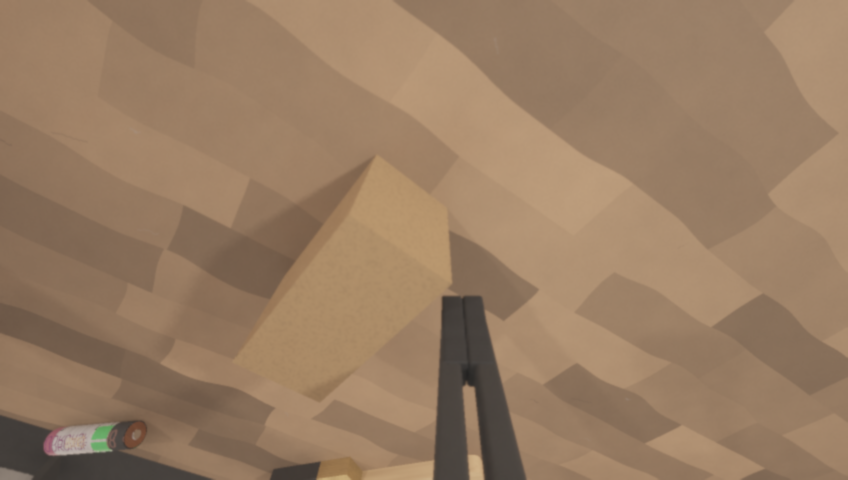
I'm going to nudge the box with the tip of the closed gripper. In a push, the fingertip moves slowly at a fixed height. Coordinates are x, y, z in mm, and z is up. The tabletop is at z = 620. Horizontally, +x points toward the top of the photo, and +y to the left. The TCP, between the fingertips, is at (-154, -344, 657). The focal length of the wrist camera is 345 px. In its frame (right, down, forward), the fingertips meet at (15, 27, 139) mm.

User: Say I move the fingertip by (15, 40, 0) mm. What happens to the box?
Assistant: It slides, and turns counterclockwise by about 30° (seen from above).

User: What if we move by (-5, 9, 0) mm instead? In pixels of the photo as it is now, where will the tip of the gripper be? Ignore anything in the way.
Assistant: (438, 316)

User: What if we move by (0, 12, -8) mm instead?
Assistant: (431, 293)

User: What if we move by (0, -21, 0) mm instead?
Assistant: (512, 307)

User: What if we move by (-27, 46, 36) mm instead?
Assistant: (335, 429)

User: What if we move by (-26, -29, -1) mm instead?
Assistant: (523, 351)

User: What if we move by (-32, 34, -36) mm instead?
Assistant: (390, 303)
